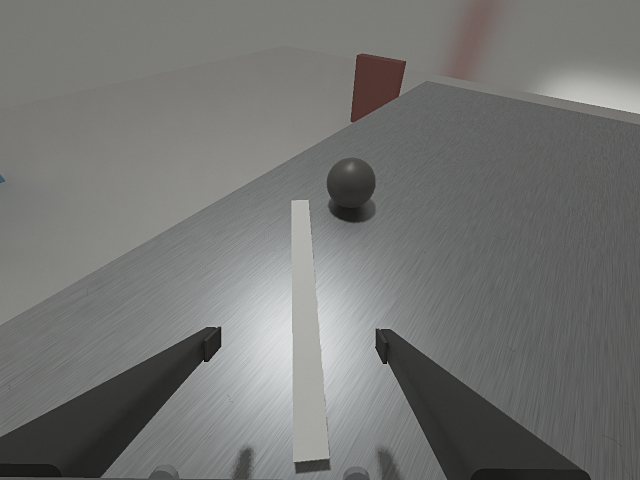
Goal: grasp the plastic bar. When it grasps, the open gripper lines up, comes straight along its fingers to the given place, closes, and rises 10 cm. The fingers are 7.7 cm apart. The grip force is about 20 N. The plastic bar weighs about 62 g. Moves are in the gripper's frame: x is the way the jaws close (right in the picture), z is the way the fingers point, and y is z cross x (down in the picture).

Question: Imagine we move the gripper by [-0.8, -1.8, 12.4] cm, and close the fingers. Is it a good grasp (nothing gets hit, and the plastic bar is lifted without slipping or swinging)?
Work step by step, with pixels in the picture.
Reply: Open fingertips: [262, 266] and [340, 266]
Their height above the table: 1.7 cm
Way in: clear.
Between the pads: nothing. They close 0.1 cm to the side of it.
Answer: No
